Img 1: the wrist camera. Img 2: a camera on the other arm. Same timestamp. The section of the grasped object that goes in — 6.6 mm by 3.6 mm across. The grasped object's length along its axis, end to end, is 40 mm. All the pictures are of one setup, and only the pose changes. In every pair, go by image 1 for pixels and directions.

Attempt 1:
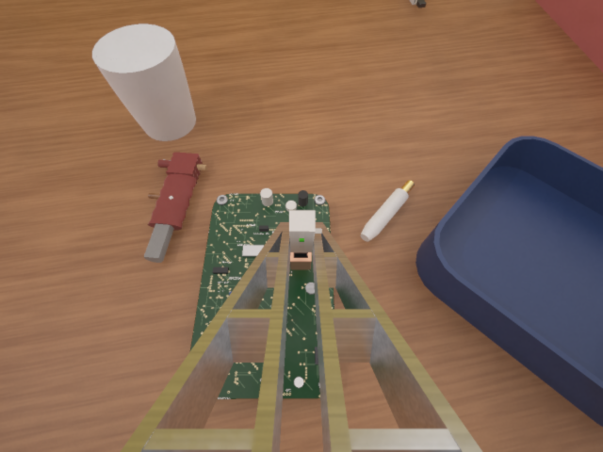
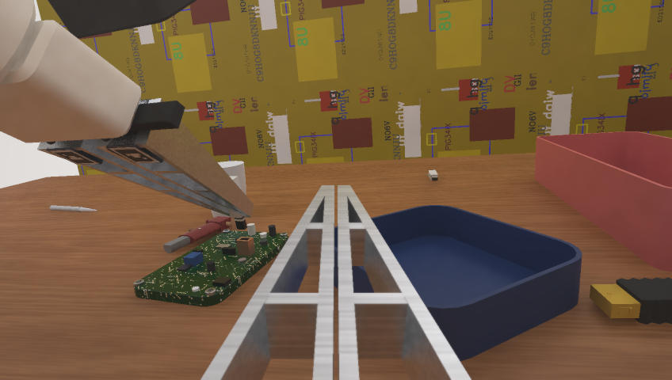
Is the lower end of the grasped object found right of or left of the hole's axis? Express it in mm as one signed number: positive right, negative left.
0.2
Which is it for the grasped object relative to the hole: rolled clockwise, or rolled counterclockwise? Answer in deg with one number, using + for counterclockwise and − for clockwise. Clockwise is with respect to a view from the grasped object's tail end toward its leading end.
0
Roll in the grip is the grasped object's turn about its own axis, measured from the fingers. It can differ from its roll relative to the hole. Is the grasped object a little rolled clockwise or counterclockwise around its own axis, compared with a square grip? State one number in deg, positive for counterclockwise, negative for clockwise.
0
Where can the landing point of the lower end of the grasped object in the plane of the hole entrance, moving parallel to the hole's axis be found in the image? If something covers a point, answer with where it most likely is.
[300, 257]

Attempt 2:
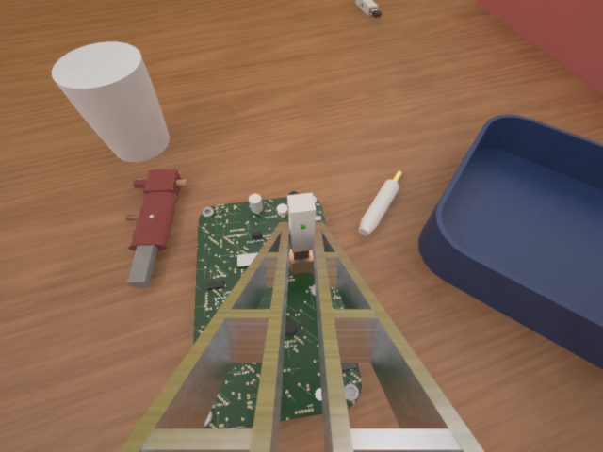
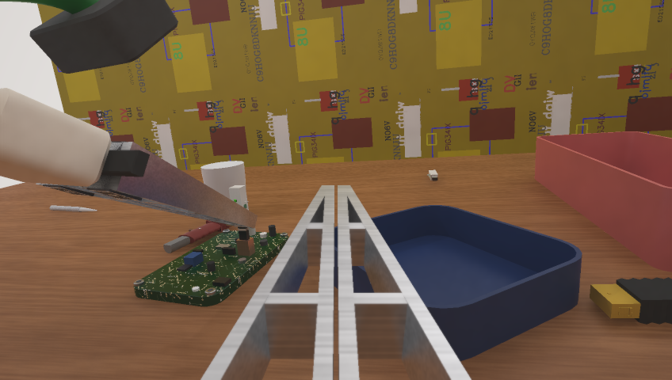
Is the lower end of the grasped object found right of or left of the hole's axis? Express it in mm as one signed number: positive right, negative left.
0.0
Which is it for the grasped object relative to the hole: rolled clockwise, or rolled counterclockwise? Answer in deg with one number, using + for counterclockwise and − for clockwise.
0
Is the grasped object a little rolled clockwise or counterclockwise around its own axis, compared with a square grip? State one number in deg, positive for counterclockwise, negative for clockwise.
8
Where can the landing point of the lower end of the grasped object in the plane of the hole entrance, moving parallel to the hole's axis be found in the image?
[301, 255]

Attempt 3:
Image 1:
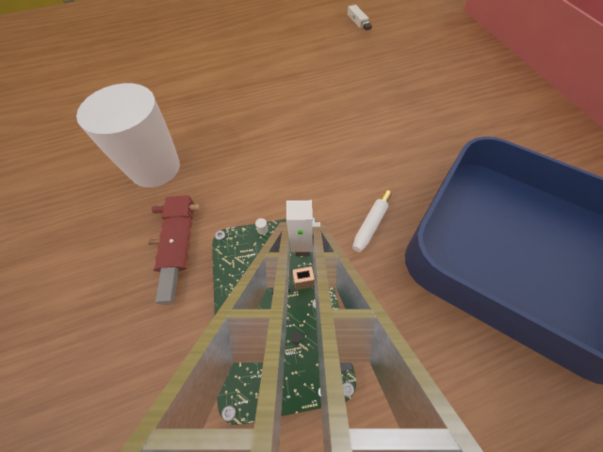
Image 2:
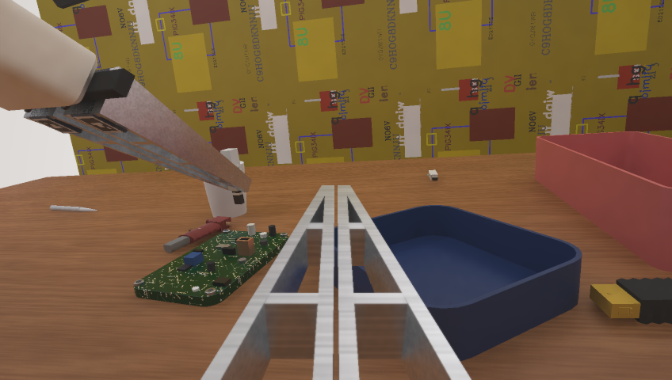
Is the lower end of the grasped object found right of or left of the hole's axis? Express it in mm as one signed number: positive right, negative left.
0.0
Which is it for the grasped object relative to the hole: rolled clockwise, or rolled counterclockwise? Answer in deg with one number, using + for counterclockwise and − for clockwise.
-10
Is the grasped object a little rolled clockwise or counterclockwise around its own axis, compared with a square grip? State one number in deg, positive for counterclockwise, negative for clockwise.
0
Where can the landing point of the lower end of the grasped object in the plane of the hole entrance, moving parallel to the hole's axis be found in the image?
[303, 274]

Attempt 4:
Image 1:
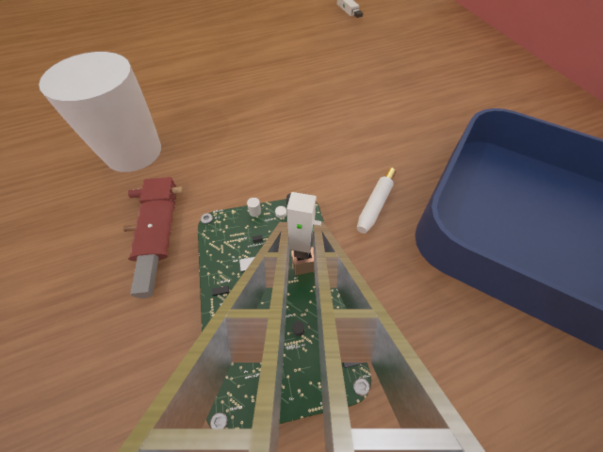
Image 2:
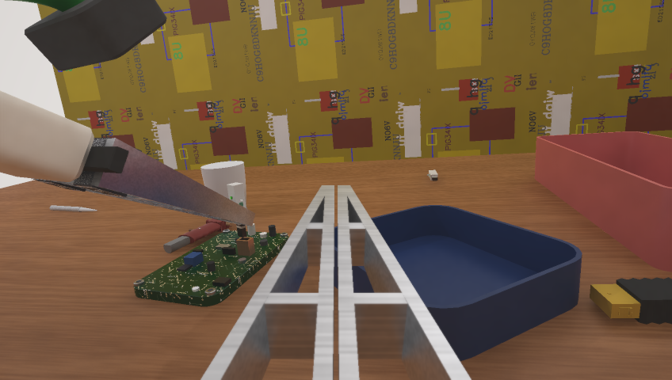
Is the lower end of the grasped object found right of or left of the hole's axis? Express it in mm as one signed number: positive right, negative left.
-1.1
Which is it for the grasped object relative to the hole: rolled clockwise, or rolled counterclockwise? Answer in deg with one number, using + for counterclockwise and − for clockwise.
-24
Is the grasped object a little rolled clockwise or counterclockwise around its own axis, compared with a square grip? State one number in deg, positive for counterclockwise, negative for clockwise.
-12
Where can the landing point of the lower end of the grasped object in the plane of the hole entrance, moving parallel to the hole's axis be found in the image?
[301, 257]

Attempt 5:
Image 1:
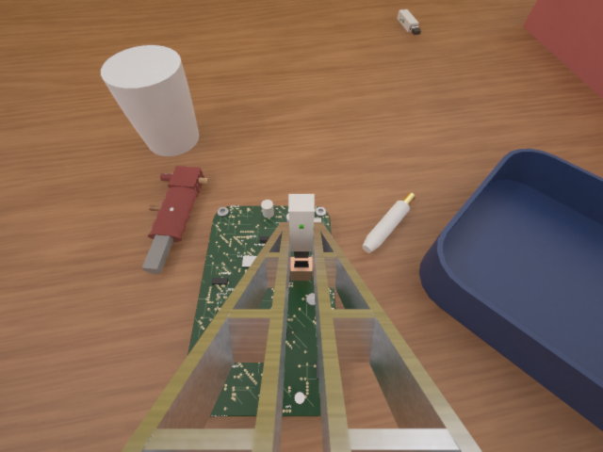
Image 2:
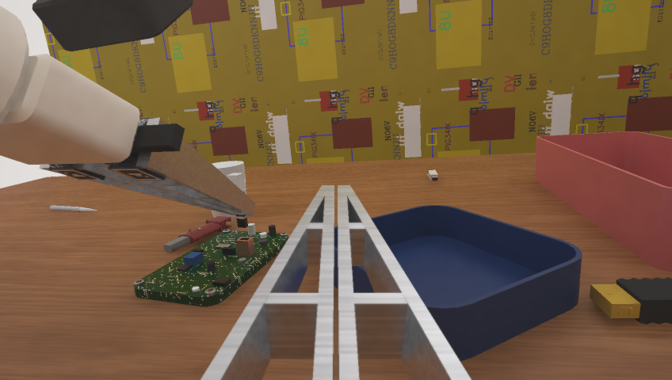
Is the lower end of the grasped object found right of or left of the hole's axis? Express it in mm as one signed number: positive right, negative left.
0.0
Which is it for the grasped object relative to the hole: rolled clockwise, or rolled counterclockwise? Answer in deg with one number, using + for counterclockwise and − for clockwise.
0
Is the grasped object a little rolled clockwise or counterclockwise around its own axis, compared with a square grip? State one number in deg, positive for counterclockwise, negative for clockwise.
0
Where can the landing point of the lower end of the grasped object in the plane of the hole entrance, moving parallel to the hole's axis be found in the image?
[301, 264]

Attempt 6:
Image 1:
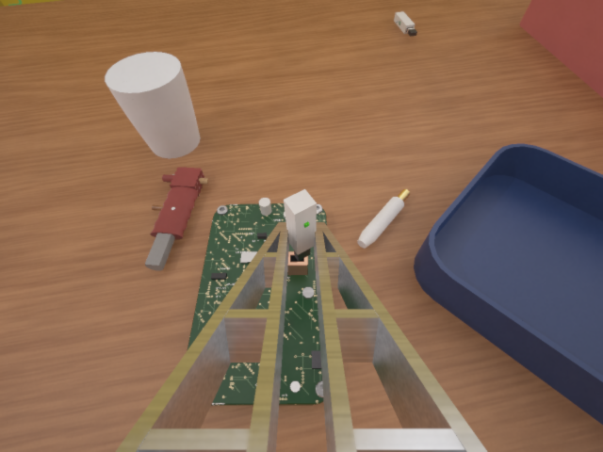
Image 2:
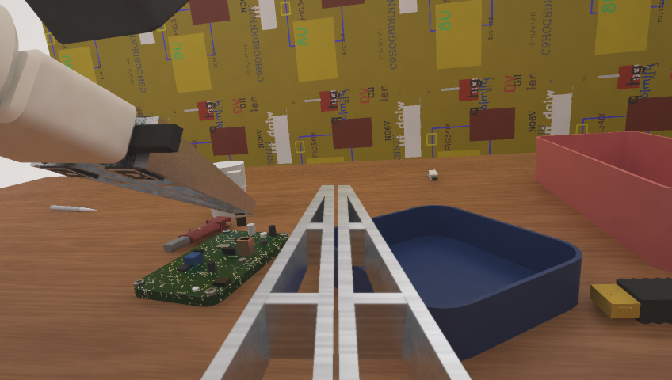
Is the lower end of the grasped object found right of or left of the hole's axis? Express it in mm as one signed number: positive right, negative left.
2.6
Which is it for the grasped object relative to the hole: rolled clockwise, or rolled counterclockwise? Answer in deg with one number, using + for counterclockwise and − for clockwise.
31
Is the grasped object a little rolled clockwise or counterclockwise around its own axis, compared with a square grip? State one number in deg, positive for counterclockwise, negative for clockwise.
31
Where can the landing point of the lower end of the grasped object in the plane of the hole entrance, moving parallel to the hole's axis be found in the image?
[302, 267]
